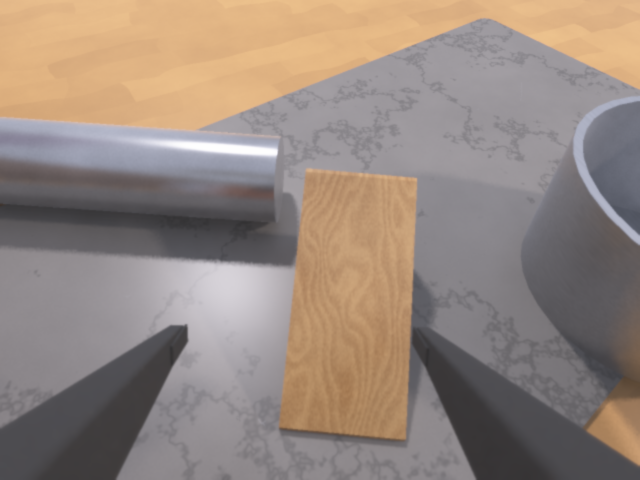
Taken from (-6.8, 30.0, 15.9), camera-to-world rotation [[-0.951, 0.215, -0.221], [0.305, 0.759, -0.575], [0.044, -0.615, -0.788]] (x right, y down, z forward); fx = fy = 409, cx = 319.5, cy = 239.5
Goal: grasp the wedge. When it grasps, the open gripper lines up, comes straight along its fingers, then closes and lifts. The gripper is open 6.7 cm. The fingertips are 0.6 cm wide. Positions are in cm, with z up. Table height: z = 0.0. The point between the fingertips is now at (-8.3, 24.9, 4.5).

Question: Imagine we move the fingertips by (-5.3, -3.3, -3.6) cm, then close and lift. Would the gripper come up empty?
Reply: Yes.

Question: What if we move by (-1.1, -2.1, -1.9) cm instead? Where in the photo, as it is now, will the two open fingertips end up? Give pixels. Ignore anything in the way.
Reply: (223, 296) and (403, 299)

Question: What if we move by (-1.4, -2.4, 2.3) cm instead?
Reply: (209, 212) and (435, 217)
